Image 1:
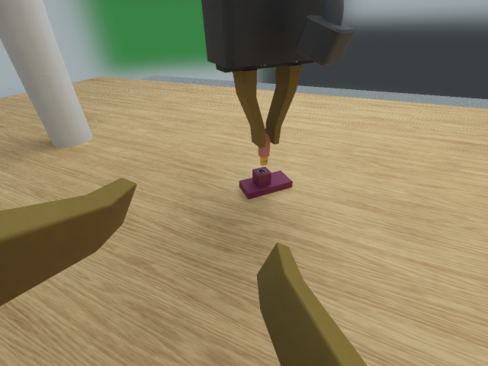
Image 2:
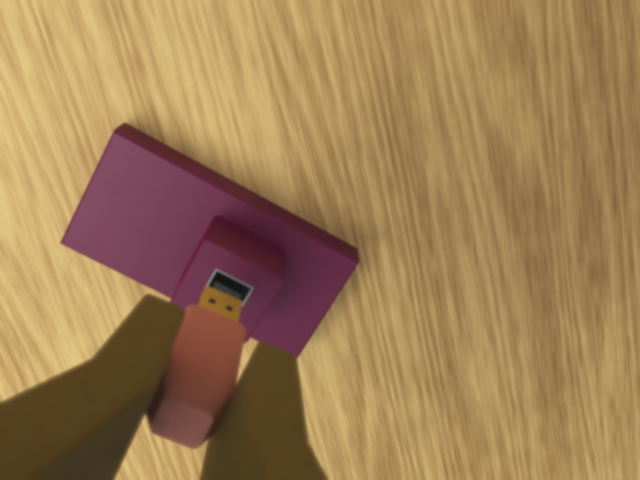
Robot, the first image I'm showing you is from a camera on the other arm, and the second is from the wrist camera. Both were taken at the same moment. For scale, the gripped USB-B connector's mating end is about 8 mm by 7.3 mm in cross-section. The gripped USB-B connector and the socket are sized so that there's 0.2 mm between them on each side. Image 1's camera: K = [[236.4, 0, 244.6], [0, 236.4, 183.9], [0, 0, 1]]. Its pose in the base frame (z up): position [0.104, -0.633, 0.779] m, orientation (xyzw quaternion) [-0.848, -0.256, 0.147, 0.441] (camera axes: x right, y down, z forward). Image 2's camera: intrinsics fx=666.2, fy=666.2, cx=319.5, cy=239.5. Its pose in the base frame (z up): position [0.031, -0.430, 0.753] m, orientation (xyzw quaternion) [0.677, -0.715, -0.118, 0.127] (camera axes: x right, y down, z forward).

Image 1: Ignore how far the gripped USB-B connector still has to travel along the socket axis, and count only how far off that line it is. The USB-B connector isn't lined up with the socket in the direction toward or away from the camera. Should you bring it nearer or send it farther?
Farther

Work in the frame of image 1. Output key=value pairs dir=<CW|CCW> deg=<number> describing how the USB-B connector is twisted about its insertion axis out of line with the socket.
dir=CCW deg=4

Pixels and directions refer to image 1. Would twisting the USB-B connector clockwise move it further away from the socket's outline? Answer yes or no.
No

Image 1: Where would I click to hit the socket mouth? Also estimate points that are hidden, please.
(261, 171)

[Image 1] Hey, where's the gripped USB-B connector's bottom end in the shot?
(263, 164)

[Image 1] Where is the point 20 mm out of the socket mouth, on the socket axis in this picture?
(262, 157)

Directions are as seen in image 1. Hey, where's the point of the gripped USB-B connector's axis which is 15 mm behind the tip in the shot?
(263, 153)

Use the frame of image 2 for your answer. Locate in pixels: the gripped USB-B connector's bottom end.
(217, 307)

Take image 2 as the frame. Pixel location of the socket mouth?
(225, 293)

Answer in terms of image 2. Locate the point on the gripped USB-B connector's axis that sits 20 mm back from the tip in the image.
(201, 357)

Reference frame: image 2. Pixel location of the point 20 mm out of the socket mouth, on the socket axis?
(214, 337)

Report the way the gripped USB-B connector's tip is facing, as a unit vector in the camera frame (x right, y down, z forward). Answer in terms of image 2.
[-0.01, -0.33, 0.94]

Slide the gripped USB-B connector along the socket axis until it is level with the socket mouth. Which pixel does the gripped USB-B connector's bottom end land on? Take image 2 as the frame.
(223, 285)

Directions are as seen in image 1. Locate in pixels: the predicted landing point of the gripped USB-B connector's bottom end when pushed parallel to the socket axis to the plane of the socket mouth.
(263, 171)

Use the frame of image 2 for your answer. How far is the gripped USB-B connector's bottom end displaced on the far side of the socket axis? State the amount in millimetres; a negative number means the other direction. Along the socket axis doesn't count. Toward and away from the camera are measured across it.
-2
